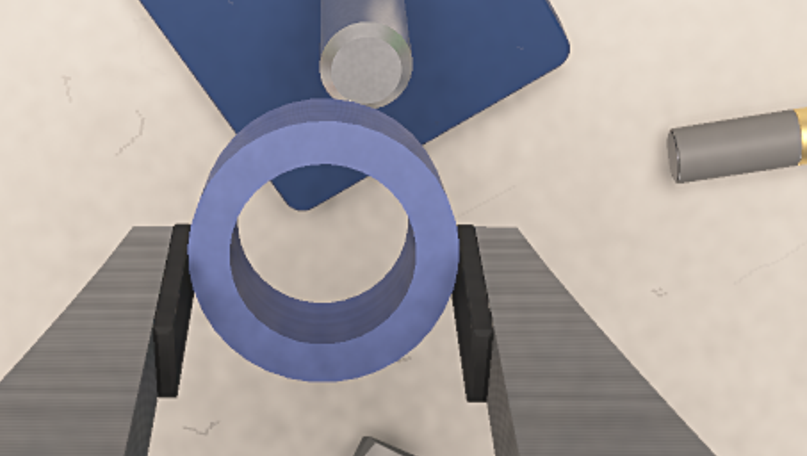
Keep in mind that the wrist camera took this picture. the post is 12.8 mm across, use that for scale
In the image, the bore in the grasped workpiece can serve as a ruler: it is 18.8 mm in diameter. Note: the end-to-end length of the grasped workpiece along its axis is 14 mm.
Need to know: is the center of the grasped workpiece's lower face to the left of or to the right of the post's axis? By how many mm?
left, 5.7 mm

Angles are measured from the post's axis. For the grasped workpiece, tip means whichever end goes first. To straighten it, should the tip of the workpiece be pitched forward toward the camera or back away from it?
The tip should be pitched forward toward the camera.

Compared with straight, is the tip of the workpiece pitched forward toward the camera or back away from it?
The tip is pitched back away from the camera.
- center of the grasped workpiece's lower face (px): [322, 221]
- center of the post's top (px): [366, 70]
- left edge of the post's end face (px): [331, 72]
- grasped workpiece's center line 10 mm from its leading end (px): [322, 244]
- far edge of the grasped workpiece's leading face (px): [326, 337]
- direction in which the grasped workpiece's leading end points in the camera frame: [0.09, -0.35, 0.93]
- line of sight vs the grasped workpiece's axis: 13.9°
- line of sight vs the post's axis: 21.5°
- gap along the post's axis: 44.9 mm
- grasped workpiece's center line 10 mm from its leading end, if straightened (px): [321, 266]
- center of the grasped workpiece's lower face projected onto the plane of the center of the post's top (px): [324, 70]
